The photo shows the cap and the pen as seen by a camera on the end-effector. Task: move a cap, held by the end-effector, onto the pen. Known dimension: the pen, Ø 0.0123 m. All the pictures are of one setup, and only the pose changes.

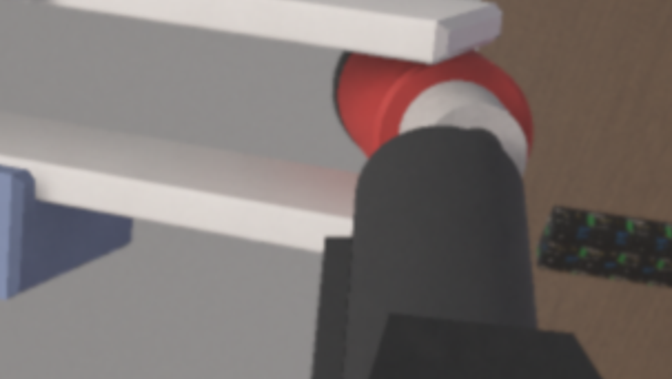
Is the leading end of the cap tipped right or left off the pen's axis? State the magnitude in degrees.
11 degrees right
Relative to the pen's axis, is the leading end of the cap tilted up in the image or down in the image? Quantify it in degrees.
16 degrees up
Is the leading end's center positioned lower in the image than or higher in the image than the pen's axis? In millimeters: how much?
1.7 mm lower

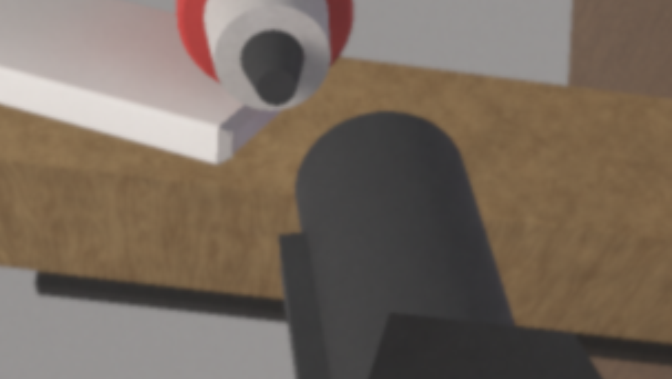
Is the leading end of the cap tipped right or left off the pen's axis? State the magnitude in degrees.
0 degrees
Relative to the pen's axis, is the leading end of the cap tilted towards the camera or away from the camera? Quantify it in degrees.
2 degrees towards
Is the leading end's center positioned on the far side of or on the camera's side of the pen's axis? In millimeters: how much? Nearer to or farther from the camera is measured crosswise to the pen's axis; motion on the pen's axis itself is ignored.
11.9 mm to the far side

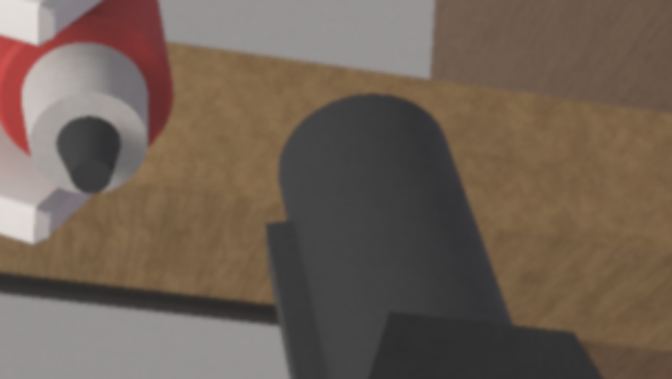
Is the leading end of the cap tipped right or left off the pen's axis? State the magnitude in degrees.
1 degree right
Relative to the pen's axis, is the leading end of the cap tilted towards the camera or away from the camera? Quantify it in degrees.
4 degrees towards
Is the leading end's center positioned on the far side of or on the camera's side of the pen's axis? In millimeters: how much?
4.3 mm to the far side

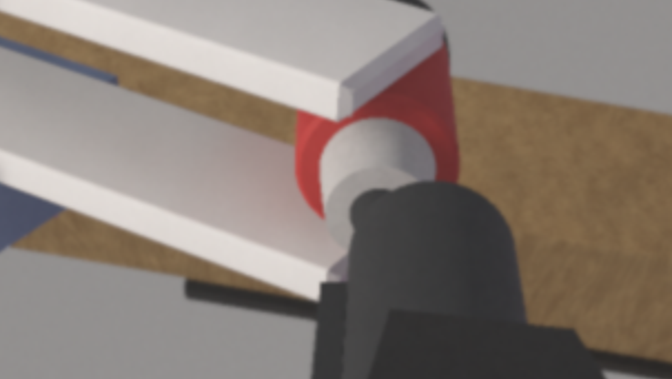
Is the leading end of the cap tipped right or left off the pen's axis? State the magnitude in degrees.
1 degree right
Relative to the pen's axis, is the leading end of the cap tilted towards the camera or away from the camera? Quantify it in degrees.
9 degrees away
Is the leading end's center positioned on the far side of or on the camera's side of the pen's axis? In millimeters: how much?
0.8 mm to the far side

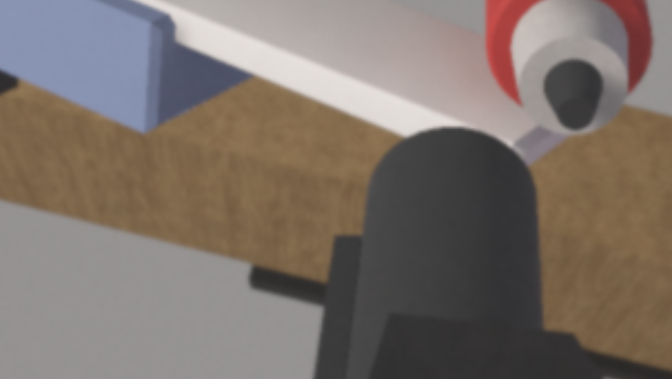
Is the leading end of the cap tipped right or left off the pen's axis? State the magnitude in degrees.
0 degrees
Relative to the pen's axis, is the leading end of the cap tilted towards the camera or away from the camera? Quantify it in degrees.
0 degrees
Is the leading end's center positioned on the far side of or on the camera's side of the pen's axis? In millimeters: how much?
5.3 mm to the far side
